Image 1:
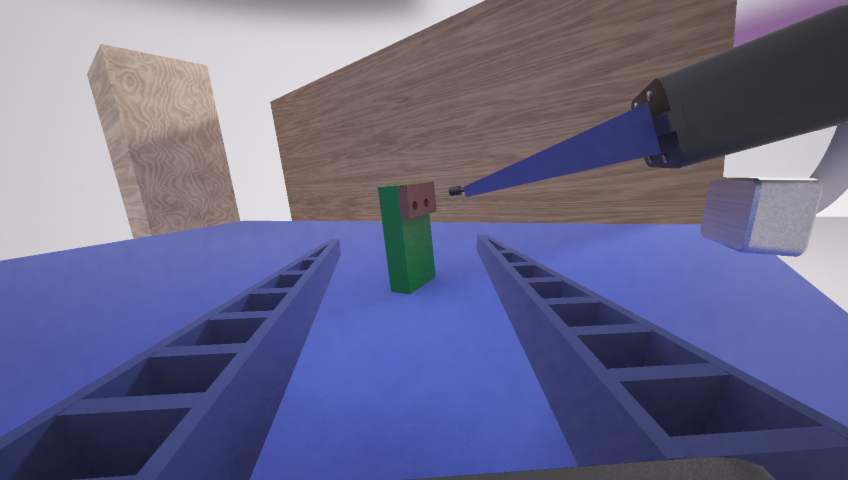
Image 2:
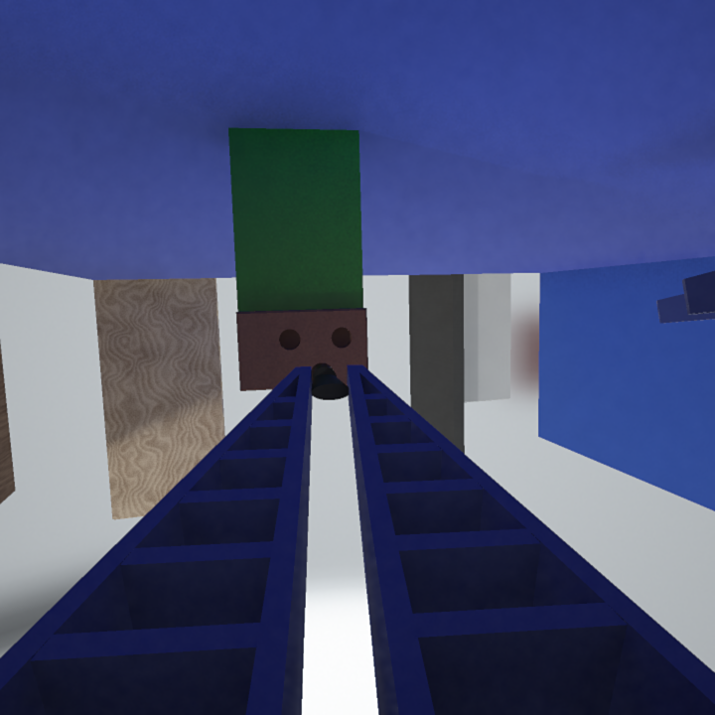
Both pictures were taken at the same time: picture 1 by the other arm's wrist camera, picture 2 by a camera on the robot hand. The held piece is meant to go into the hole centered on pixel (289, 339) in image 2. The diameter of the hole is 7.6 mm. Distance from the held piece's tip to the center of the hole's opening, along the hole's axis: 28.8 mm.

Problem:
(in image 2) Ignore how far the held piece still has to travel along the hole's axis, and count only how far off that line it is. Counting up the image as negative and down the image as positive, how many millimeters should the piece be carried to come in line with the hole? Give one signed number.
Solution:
-9 mm
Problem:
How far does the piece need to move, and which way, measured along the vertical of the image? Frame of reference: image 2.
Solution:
9 mm toward the top
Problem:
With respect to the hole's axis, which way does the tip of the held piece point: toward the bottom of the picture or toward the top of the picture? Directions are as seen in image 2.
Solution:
Up
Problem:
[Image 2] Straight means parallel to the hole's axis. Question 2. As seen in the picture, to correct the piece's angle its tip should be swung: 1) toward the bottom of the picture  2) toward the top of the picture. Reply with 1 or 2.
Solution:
1
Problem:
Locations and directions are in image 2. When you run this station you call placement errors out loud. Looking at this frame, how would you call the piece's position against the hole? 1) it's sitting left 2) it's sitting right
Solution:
2
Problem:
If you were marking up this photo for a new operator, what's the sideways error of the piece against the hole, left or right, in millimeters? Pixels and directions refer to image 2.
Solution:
Right, 9 mm
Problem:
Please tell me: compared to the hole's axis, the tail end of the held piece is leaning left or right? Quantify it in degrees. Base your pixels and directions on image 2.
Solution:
1° right
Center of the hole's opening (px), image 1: x=426, y=202
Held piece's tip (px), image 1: x=450, y=191
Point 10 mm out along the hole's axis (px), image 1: x=436, y=202
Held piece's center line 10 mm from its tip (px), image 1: x=462, y=190
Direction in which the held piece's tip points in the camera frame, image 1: [-0.85, 0.03, 0.53]
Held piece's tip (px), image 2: x=321, y=374
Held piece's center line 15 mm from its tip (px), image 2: x=327, y=383
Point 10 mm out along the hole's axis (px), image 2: x=290, y=341
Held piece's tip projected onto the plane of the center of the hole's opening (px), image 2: x=315, y=363
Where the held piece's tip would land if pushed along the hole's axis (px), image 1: x=419, y=193
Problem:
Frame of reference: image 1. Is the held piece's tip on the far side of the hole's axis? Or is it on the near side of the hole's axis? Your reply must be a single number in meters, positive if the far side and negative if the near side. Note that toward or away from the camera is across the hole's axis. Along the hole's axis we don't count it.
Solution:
-0.010
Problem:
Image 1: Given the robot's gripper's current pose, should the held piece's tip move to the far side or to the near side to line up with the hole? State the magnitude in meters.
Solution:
0.010 m to the far side
